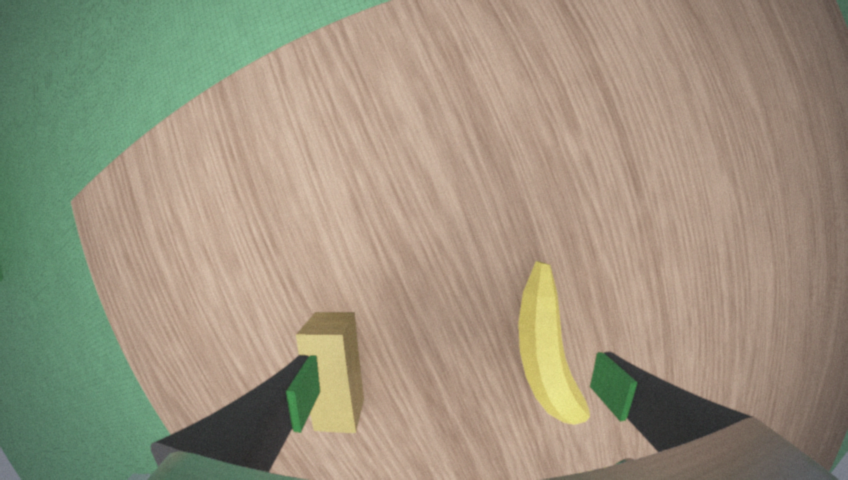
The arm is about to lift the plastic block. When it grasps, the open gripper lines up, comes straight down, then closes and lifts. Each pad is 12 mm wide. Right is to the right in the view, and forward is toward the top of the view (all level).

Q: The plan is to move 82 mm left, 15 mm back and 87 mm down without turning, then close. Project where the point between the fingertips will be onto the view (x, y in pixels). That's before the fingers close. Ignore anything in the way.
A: (290, 318)

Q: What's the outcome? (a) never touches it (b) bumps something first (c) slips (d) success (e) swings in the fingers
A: c
